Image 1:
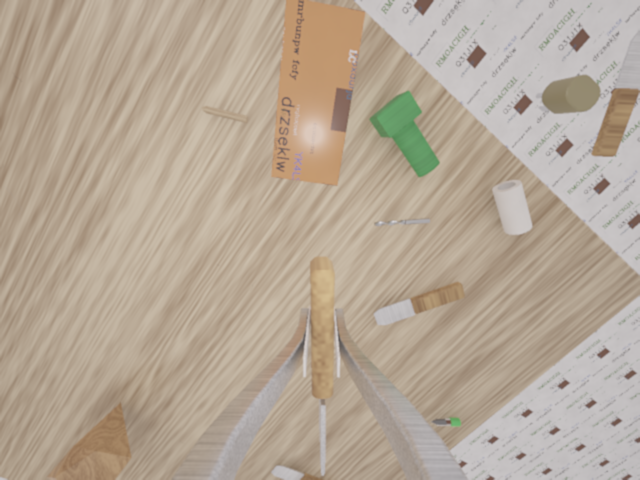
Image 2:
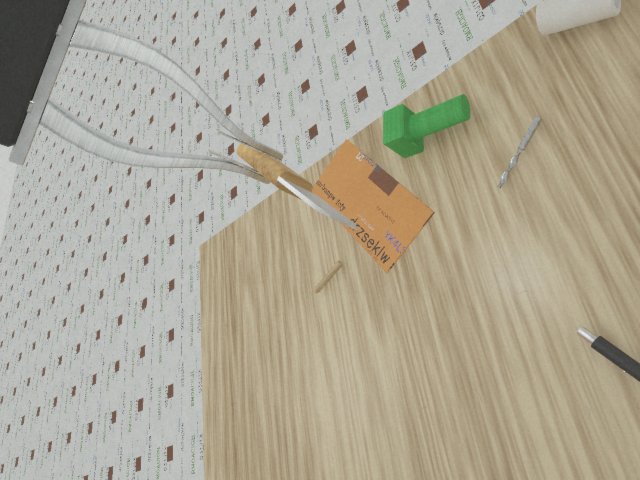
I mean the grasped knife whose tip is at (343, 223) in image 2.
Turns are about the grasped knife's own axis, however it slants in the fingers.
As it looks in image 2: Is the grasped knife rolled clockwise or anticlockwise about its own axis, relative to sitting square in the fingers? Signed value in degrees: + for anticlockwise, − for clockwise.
-3
